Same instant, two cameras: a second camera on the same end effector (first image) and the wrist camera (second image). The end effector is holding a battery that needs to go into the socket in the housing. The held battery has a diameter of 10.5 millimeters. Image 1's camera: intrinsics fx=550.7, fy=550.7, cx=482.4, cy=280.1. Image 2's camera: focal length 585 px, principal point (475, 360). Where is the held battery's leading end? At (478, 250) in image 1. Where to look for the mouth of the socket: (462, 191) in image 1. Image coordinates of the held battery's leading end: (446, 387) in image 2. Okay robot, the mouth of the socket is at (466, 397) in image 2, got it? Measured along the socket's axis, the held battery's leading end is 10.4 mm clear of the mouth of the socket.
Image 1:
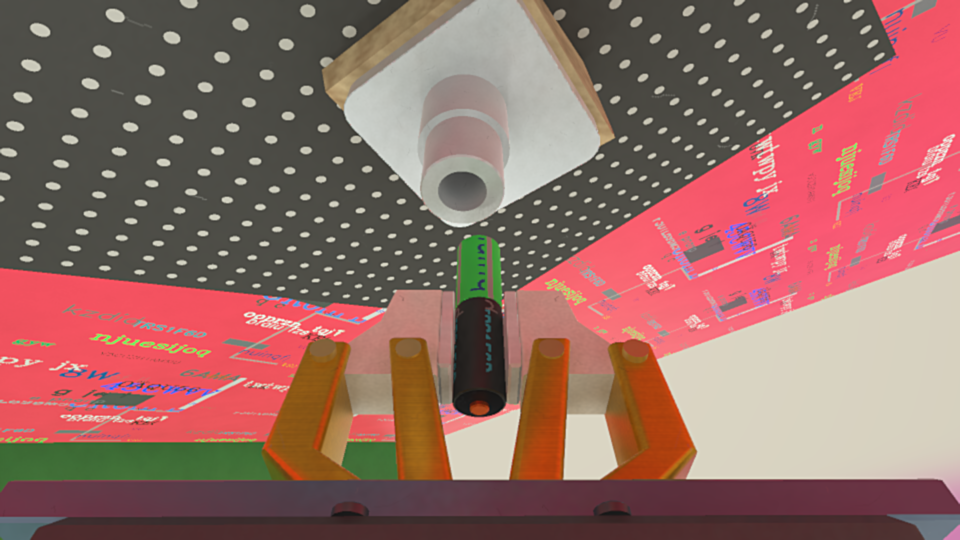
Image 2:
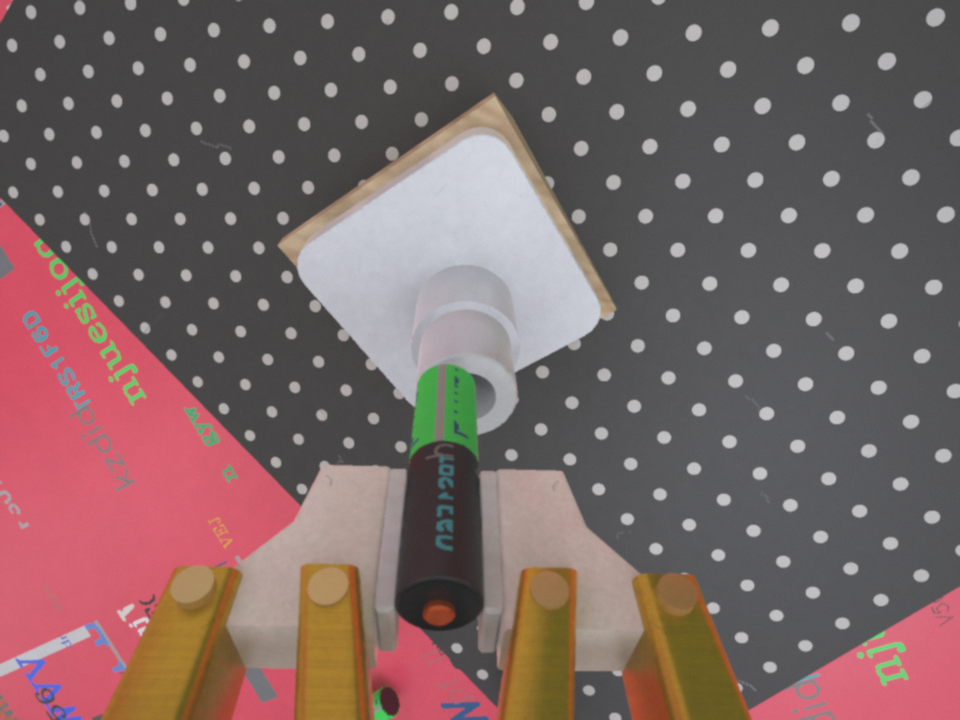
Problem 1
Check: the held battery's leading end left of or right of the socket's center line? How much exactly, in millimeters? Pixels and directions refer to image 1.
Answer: right, 4 mm
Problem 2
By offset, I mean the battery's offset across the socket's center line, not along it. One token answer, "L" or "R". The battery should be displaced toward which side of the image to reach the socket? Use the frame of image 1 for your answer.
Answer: L
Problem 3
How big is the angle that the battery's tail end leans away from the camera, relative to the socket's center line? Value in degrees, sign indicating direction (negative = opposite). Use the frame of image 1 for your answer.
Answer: 0
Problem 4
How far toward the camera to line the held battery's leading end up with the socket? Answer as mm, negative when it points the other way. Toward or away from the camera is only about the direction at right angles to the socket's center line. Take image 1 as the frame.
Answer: 10
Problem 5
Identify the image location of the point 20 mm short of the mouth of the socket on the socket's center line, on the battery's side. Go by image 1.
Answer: (460, 245)
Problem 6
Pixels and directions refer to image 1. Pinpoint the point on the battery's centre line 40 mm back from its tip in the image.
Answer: (479, 387)
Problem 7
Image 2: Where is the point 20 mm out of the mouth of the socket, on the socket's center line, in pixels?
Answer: (467, 465)
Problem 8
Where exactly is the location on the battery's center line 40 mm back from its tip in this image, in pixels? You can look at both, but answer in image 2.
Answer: (440, 578)
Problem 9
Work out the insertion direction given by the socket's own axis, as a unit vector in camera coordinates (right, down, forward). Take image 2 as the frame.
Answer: [-0.02, -0.55, 0.84]
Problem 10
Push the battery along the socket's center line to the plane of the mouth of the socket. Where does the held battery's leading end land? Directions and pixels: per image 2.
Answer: (447, 355)
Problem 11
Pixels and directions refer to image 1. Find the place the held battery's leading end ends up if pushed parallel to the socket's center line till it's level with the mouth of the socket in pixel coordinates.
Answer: (478, 223)
